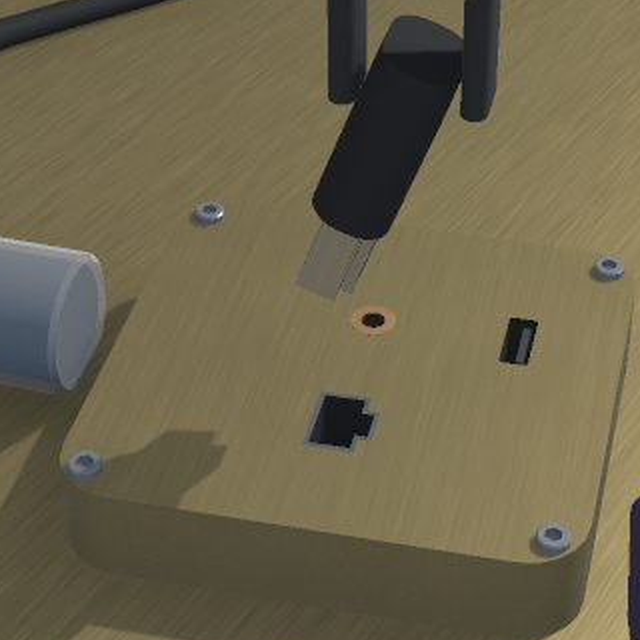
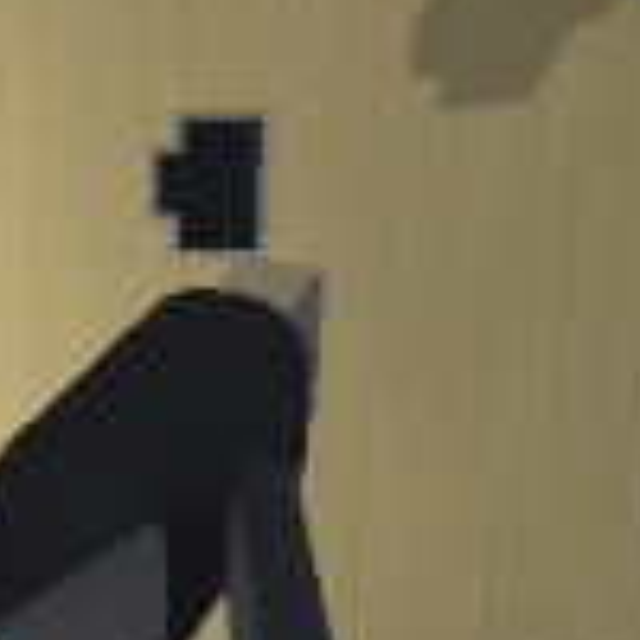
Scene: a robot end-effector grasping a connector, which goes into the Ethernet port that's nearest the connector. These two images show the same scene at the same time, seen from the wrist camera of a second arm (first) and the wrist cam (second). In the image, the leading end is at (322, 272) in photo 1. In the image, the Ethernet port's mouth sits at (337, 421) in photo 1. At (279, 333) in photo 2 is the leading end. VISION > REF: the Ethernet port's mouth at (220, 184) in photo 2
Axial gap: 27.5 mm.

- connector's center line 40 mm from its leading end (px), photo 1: (411, 82)
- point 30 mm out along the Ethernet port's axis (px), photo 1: (336, 279)
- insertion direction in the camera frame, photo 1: [-0.03, 0.80, 0.60]
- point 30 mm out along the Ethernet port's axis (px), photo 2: (240, 287)
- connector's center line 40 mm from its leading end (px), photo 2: (99, 544)
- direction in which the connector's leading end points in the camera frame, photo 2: [0.37, -0.32, 0.87]
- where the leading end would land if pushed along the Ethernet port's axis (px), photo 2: (255, 233)
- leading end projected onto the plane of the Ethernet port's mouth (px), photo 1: (324, 401)
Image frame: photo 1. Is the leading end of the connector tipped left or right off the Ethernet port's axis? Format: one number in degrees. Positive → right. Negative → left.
-19.7
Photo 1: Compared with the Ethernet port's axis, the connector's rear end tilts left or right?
right
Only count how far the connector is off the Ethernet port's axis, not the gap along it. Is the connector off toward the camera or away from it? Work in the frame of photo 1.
away
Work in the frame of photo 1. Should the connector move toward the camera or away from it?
toward
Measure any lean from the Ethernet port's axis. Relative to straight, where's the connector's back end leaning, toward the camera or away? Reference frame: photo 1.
It's leaning toward the camera.
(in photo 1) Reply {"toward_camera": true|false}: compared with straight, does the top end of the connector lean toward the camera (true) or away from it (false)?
{"toward_camera": true}
